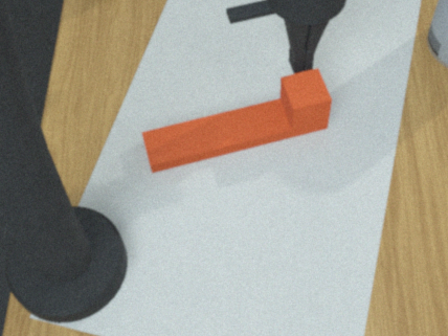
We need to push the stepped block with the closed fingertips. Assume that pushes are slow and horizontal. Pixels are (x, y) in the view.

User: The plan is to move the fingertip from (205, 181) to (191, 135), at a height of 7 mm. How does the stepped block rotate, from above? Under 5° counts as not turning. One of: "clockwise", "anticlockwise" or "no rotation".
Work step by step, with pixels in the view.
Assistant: In the view, it goes mostly up.
The center of mass is at (258, 120).
The push's line passes left of the center of mass.
Pushing up, left of the center of mass, turns it clockwise.
Answer: clockwise
